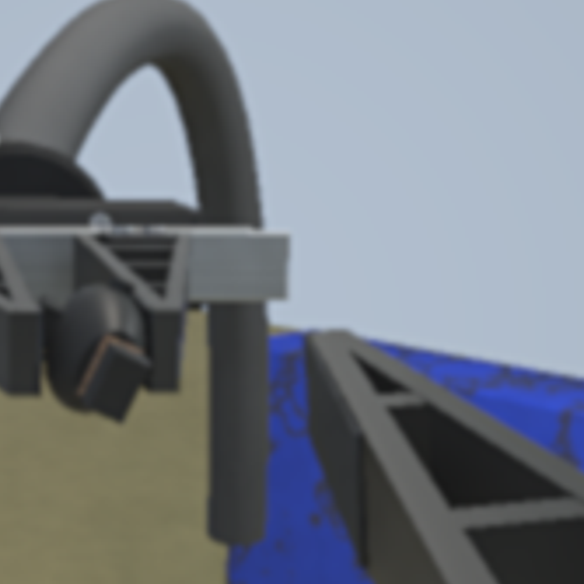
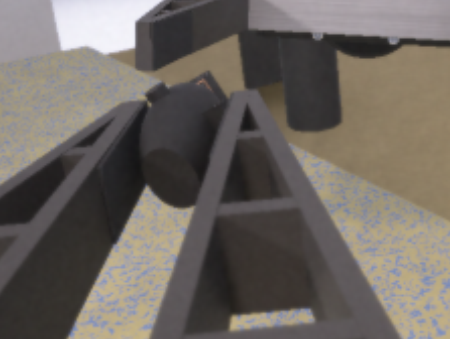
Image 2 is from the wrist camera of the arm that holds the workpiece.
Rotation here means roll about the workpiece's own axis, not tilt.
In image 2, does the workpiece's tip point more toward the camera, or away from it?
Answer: Away

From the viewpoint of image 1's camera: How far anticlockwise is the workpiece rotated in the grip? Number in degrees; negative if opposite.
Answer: -25

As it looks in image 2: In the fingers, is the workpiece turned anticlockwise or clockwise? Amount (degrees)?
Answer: 25° anticlockwise

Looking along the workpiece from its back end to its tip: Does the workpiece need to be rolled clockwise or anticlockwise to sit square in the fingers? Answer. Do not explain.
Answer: Clockwise
